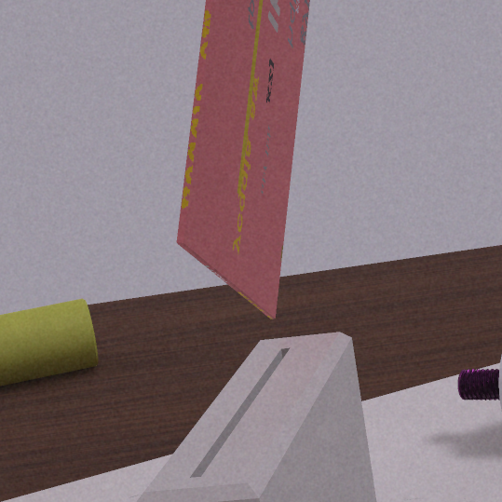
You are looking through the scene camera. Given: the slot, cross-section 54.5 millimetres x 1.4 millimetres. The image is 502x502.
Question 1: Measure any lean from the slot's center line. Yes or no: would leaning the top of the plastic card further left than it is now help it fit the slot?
yes
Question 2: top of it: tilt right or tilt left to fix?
left
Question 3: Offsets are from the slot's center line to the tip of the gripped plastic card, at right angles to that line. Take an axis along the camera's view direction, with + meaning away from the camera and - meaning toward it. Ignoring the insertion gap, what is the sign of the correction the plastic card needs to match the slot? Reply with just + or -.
-
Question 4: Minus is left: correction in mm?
-1 mm
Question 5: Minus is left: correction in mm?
-1 mm
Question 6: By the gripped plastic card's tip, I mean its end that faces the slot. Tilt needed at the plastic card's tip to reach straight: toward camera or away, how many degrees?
Away, 22°
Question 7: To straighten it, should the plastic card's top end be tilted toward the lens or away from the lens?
Toward the lens, 22 degrees.
